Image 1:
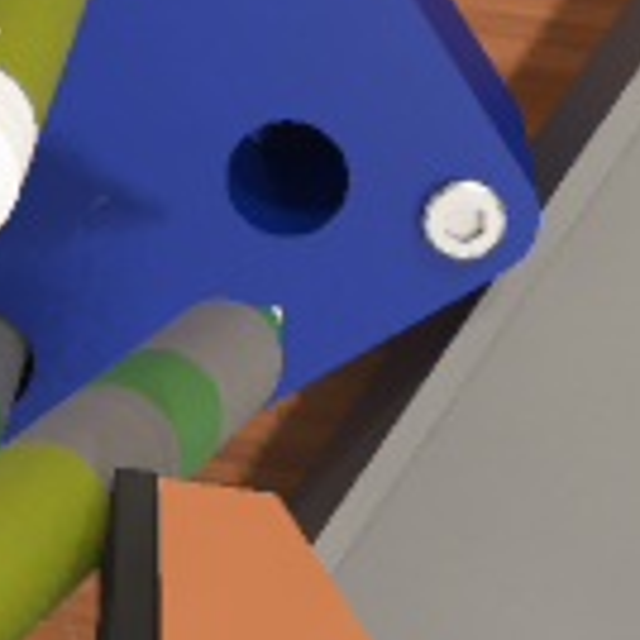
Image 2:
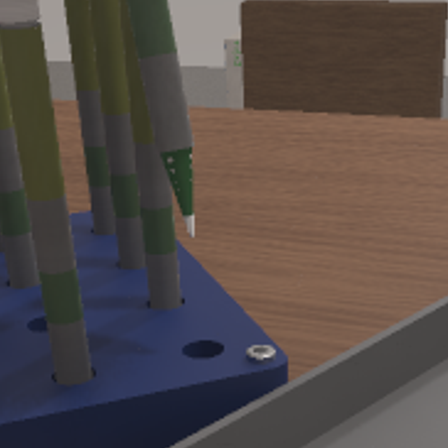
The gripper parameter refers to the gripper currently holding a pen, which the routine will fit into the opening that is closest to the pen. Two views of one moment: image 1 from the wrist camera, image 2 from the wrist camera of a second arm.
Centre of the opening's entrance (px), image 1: (287, 179)
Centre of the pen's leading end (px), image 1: (276, 313)
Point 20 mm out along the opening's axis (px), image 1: (280, 267)
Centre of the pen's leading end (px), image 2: (192, 236)
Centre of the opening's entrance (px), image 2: (203, 349)
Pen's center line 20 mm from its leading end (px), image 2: (172, 132)
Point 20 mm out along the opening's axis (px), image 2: (196, 260)
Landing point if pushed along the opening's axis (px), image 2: (201, 352)
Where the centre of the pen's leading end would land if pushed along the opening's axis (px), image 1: (285, 195)

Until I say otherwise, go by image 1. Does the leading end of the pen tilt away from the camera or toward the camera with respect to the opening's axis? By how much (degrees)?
Away, 10 deg

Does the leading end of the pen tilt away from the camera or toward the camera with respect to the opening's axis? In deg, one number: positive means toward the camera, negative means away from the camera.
-10

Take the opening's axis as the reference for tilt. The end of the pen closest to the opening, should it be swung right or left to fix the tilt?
It should be swung left.

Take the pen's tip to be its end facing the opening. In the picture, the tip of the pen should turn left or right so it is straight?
left

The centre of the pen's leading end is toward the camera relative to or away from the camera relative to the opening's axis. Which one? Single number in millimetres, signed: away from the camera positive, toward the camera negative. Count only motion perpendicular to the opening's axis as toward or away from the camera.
1.3

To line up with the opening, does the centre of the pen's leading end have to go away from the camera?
No

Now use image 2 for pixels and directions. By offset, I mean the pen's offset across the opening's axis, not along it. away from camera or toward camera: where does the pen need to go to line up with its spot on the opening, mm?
away from camera, 1.2 mm

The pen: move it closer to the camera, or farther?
Farther
